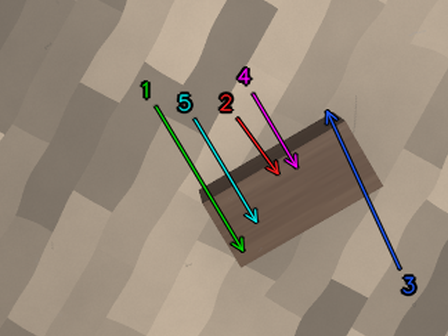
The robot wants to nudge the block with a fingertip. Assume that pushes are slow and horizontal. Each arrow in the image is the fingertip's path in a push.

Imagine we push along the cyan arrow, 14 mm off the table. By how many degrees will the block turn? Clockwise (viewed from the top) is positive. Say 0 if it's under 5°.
-36
